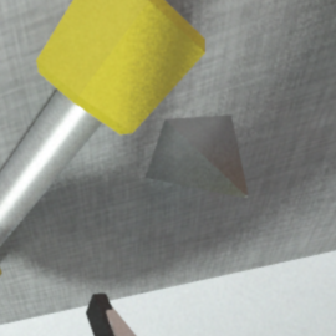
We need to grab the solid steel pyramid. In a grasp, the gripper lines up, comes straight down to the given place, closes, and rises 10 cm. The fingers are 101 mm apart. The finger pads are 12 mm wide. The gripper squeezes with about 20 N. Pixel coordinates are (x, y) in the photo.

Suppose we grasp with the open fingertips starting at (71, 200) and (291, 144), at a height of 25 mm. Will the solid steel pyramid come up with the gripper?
Yes.
